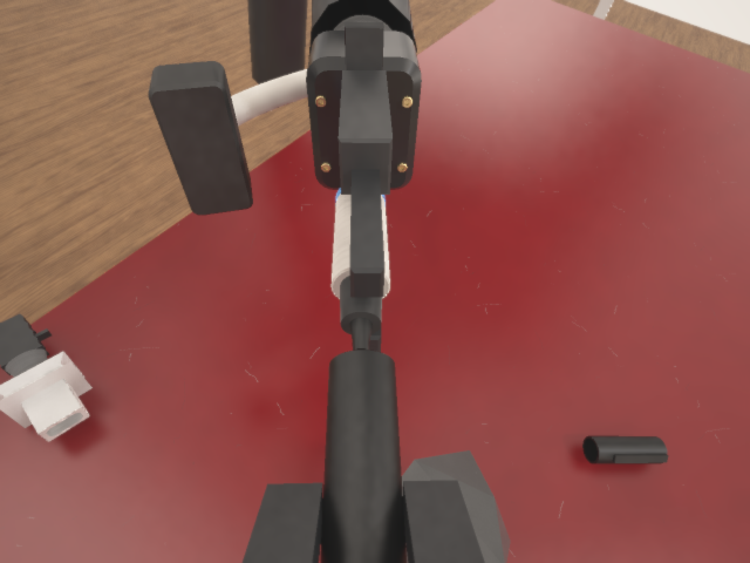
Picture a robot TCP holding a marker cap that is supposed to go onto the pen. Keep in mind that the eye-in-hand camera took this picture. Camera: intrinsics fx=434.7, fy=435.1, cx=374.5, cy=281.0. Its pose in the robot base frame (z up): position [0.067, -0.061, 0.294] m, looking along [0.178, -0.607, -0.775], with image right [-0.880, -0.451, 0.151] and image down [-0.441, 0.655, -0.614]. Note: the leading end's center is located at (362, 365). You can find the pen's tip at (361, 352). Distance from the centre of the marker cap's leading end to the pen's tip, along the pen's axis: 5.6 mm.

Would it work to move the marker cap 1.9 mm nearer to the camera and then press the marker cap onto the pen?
No. That move goes the wrong way. Swing the marker cap's back end 4° nearer to the camera, pivoting on its leading end. Shift the marker cap 1.9 mm further from the camera. Then slide it straight on.

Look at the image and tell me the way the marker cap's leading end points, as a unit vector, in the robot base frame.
[0.48, -0.88, 0.00]

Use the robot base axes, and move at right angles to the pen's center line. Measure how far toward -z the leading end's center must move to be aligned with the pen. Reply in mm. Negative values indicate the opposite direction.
1.9

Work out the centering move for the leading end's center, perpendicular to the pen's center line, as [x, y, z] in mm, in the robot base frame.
[-0.1, 0.1, -1.9]
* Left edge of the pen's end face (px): (353, 352)
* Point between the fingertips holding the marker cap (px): (363, 497)
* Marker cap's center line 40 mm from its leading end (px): (363, 529)
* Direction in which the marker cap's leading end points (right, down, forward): [-0.02, -0.79, 0.62]
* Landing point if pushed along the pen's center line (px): (362, 348)
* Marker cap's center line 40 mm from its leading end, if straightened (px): (363, 526)
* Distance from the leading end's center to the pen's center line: 1.9 mm
